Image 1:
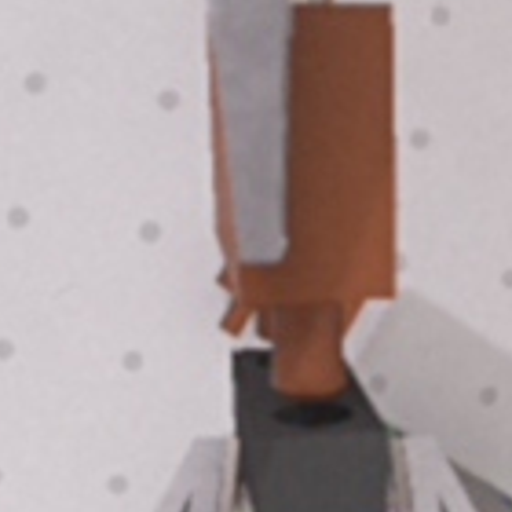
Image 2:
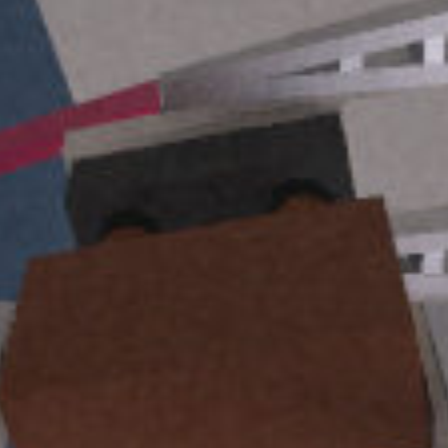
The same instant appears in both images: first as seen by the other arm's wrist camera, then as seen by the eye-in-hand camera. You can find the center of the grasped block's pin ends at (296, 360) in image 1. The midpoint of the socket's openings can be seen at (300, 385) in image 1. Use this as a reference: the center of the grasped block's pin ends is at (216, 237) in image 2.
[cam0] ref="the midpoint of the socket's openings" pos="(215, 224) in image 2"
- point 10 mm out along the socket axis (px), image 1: (298, 311)
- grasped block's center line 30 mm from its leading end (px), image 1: (289, 131)
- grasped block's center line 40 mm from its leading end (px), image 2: (216, 397)
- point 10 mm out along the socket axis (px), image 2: (215, 257)
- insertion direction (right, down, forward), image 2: [0.01, -0.53, 0.85]
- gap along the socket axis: 3.4 mm
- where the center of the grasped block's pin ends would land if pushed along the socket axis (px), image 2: (216, 226)
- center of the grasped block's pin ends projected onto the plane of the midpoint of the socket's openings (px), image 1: (297, 385)
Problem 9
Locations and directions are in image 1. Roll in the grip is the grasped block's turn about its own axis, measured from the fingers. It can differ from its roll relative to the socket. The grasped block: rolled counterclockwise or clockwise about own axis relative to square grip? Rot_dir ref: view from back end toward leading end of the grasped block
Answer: counterclockwise
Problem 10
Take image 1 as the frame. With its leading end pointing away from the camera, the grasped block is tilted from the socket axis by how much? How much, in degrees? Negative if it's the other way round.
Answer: 0
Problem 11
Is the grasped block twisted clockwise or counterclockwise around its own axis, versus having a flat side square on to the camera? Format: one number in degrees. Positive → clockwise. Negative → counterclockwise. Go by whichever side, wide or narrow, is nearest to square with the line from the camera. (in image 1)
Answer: -6
